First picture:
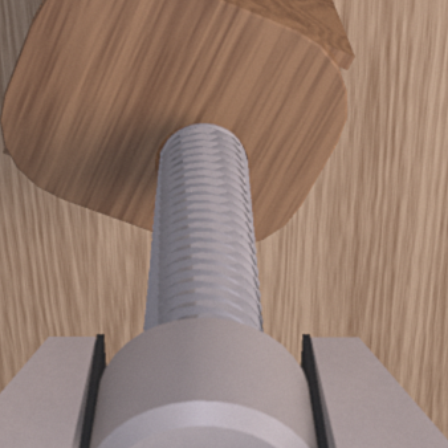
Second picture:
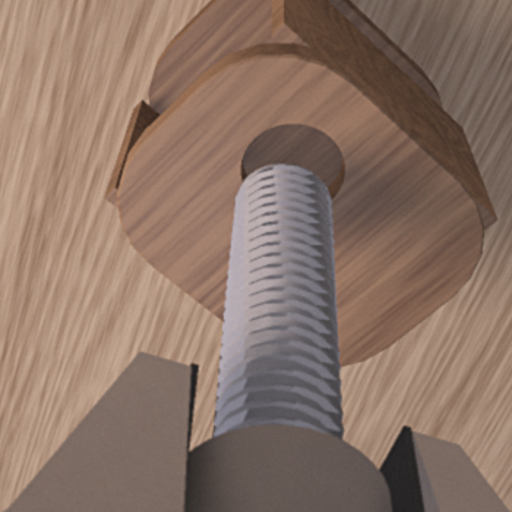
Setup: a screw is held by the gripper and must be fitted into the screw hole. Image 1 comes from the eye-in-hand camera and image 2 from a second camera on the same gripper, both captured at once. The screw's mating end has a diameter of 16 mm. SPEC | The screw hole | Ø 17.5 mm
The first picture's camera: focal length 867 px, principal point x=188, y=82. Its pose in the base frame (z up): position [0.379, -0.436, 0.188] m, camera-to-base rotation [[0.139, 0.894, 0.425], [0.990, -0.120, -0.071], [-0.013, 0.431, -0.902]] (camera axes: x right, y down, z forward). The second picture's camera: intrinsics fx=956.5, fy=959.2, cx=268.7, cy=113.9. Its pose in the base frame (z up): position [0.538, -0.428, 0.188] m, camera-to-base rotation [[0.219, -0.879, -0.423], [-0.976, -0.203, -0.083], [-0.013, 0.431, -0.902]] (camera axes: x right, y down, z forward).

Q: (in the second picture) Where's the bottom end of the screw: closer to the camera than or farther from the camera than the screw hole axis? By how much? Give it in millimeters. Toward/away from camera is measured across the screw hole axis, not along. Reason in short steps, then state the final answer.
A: The second picture: tip at x=283, y=201, screw hole at x=292, y=170
The first picture: tip at x=203, y=160, screw hole at x=201, y=164
Let g be the gap along the axis, d the offset away from the second picture's camera, and s the offset to the right in the second picture
s ≈ -1.6 mm
In the second picture it looks 5.0 mm out along the axis: 0.48 g + 0.88 d + 0.01 s = 5.0
In the first picture it looks -0.7 mm out along the axis: 0.51 g - 0.8 d + 0.31 s = -0.7
Solving: g = 4.6 mm, d = 3.2 mm
Final answer: Farther, 3.2 mm
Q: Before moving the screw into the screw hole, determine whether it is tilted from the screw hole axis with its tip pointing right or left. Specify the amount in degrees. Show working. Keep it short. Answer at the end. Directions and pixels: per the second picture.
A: Tip at x=283, y=201
50 mm back along its center line: x=278, y=434
If it were straight, that would be at x=283, y=421
The difference has a component of 5.8 px left
At about 8.49 px/mm, that's 5.8 / 8.49 = 0.7 mm
Its tail end leans asin(0.7 / 50) = 1° that way, so its tip points right
Final answer: Right, 1°
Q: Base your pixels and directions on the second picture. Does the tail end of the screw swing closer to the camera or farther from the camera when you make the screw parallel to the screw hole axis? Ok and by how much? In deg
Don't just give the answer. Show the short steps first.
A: If it were straight, the screw would be seen about 31° from end-on
It's seen about 33° from end-on
Its tail end leans 33 - 31 = 2° farther from the camera, so its tip points closer to the camera
Final answer: Closer, 2°
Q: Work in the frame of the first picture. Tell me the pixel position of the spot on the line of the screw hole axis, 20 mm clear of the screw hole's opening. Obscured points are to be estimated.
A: x=201, y=226
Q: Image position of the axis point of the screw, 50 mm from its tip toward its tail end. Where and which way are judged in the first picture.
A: x=203, y=344
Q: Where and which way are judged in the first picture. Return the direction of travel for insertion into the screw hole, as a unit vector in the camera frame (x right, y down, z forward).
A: [0.01, -0.43, 0.90]
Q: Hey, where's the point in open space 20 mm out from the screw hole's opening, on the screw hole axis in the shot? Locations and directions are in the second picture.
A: x=294, y=236
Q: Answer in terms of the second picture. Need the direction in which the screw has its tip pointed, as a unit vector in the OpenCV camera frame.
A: [0.03, -0.47, 0.88]
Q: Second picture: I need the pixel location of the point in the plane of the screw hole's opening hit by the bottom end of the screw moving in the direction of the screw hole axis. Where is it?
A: x=283, y=187
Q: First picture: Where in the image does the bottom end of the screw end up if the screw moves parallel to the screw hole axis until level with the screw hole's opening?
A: x=203, y=147
